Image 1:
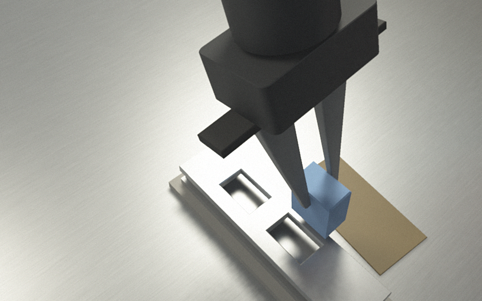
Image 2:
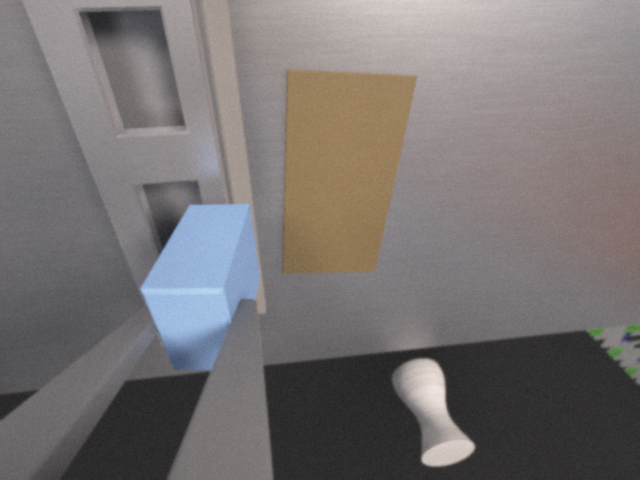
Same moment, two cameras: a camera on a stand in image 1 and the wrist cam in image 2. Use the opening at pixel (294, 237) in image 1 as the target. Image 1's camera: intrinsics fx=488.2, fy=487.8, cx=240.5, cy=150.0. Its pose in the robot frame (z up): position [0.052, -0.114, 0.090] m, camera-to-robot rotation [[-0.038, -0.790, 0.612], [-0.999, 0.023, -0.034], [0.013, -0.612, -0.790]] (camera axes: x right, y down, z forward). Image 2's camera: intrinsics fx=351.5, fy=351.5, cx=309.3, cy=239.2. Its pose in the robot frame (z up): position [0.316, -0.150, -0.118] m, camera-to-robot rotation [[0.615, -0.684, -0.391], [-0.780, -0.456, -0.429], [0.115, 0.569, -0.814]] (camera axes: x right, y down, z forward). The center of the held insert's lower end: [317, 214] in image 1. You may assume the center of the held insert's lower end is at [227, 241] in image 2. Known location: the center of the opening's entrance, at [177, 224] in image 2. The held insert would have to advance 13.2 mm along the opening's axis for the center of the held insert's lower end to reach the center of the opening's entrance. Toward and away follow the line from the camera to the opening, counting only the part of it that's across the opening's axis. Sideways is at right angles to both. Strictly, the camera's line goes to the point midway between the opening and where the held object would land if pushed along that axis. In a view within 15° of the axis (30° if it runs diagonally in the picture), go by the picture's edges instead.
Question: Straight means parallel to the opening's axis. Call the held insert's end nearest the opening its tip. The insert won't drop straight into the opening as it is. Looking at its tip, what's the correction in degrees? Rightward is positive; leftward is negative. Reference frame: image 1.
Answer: -4°
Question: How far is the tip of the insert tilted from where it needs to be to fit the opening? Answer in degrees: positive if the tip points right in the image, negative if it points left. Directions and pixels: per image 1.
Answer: +4°
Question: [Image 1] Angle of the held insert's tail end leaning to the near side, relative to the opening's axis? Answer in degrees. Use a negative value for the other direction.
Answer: +6
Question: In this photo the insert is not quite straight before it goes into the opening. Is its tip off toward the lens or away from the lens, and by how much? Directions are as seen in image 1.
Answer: Away from the lens, 6°
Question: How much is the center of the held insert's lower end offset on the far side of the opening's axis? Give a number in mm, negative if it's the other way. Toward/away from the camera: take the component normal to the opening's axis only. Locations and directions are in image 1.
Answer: +17
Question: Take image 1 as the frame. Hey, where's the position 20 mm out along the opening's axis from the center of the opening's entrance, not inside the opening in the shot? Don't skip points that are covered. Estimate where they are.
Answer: [296, 224]
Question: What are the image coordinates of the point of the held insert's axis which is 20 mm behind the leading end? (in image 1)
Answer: [319, 202]
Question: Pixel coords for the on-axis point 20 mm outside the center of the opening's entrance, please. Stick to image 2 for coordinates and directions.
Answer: [167, 252]
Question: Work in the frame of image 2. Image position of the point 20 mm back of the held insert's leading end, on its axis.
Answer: [216, 274]
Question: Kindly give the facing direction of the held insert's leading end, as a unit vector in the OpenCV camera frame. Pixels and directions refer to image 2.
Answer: [0.01, -0.58, 0.82]
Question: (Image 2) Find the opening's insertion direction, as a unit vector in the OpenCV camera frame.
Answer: [-0.12, -0.57, 0.81]
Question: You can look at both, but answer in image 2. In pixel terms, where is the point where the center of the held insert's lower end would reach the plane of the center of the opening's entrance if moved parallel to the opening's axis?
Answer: [230, 224]
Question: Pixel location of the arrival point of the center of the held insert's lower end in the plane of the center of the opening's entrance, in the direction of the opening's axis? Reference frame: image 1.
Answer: [315, 223]
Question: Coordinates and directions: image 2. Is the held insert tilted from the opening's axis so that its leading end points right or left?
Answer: Right
